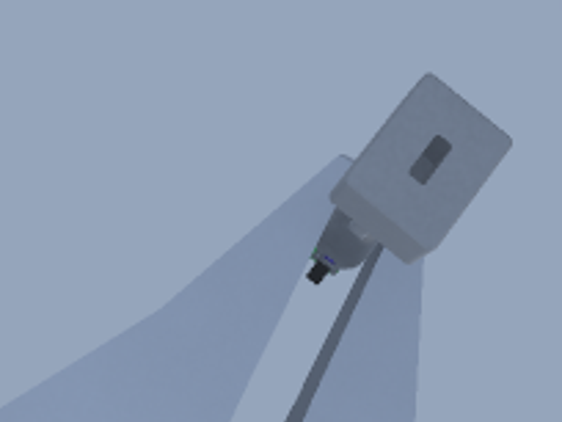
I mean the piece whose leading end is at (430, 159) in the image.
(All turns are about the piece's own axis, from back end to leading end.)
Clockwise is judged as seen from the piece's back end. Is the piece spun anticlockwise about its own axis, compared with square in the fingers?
yes

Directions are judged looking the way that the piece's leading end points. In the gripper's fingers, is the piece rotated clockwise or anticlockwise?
anticlockwise

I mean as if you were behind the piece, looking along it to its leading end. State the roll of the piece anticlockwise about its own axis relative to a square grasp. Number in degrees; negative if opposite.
11

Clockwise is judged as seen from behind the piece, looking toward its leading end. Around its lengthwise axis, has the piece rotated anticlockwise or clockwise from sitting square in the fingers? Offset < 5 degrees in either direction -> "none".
anticlockwise
